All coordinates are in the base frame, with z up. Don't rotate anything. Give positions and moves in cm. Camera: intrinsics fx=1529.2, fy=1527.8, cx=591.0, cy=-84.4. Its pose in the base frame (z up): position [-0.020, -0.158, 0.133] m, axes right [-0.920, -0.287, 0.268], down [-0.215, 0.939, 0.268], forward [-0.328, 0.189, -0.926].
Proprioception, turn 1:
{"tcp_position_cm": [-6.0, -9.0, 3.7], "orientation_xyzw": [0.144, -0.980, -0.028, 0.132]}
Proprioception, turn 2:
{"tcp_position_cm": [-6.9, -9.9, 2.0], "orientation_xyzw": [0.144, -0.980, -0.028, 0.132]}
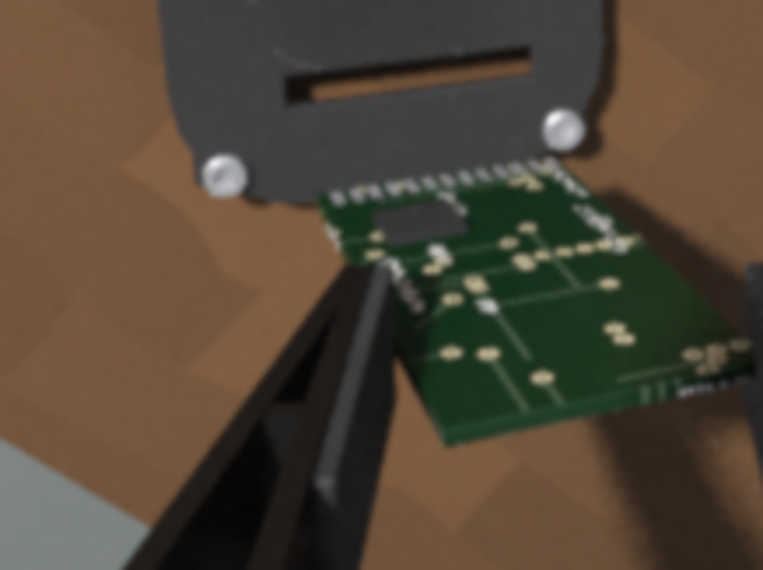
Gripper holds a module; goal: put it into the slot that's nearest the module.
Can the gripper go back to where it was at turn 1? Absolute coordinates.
[-6.0, -9.0, 3.7]
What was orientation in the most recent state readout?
[0.144, -0.980, -0.028, 0.132]
